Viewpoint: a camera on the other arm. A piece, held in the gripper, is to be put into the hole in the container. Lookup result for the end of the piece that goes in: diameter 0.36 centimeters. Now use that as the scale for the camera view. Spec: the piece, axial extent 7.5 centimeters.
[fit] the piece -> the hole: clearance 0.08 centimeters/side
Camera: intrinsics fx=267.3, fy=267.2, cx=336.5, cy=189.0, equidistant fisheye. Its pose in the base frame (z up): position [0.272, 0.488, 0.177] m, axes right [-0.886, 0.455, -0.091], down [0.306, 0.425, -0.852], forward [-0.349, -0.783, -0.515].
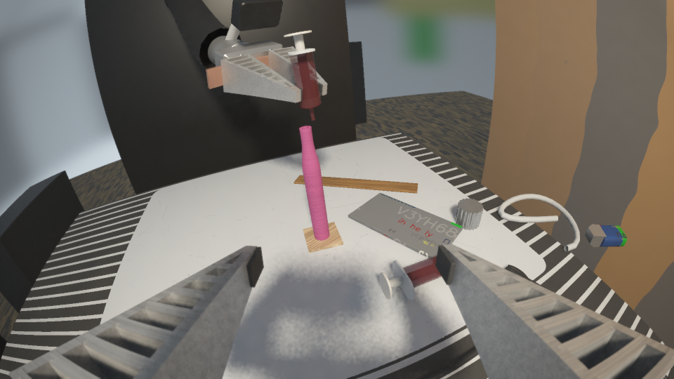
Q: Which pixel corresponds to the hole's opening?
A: (305, 127)

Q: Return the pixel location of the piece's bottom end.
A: (313, 120)

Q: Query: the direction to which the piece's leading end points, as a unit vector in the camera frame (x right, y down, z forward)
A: [0.14, 0.83, 0.55]

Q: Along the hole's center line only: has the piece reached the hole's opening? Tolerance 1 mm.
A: Yes

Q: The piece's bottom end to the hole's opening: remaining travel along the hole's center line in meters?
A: 0.000 m

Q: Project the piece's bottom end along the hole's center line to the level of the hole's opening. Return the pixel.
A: (313, 120)

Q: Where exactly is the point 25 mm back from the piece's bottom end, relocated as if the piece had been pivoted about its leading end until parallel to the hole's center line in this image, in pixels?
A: (309, 91)

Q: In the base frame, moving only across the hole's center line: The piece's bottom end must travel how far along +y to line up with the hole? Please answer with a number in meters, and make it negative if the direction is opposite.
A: 0.015

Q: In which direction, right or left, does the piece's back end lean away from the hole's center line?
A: Left

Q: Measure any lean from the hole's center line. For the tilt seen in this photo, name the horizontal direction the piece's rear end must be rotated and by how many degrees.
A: Right, 3°

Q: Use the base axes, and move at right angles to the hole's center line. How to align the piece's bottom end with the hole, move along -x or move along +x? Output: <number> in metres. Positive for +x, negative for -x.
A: 0.013

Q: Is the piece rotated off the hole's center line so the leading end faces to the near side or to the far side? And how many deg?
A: 2° to the far side

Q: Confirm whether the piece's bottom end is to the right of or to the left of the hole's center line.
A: Right

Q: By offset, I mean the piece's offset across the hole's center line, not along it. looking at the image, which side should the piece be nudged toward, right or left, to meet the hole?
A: left

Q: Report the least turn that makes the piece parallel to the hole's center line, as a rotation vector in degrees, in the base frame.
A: [1, -3, 0]

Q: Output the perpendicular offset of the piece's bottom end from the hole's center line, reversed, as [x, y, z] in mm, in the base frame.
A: [13.1, 14.9, 0.0]

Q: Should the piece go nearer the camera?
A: Yes
